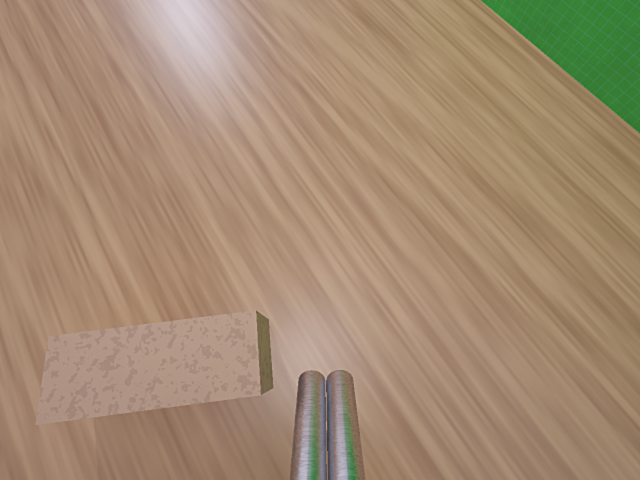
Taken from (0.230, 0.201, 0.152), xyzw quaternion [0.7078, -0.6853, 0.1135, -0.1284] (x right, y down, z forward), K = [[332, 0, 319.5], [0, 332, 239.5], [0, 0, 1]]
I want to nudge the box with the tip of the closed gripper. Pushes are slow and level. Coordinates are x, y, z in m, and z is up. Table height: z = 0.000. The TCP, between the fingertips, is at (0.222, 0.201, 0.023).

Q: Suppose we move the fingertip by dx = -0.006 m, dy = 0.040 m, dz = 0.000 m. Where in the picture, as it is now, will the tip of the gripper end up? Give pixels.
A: (213, 395)

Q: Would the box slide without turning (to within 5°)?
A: No

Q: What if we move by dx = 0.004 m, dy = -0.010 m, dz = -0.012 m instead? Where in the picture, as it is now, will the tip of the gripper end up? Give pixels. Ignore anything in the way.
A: (351, 371)

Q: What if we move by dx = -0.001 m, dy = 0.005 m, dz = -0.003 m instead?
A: (310, 383)
